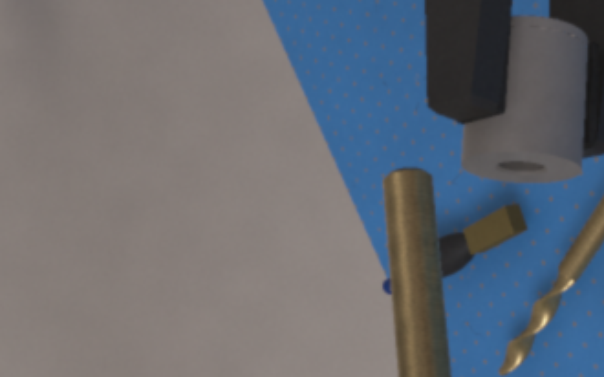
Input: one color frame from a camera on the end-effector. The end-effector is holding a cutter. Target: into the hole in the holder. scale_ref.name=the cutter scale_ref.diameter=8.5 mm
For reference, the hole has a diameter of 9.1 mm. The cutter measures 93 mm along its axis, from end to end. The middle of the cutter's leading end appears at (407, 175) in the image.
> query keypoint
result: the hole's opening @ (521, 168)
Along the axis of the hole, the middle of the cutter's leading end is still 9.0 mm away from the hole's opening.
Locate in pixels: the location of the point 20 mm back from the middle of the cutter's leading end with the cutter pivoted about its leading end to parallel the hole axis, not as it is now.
(397, 291)
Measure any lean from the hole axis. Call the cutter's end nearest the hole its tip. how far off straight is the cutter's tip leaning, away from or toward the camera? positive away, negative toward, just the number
+7.6°
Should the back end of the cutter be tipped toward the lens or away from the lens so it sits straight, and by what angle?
Away from the lens, 7.6°
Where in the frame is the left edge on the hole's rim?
(497, 166)
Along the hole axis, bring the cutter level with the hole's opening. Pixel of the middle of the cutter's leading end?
(411, 123)
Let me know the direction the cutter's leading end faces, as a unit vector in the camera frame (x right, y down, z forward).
[-0.09, -0.95, 0.29]
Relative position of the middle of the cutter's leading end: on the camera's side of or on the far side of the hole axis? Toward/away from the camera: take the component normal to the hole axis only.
Camera's side
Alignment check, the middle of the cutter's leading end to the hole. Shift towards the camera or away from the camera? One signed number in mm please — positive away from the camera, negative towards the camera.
24.6
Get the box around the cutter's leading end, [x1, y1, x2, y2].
[387, 167, 427, 182]
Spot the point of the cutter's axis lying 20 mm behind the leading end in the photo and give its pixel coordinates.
(417, 288)
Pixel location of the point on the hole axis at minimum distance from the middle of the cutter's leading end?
(518, 213)
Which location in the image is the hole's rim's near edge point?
(522, 162)
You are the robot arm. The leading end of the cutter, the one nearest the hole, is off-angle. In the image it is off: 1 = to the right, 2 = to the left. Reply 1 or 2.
2
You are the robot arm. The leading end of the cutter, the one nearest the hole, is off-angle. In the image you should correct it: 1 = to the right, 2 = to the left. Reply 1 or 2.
1
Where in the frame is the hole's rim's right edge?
(544, 169)
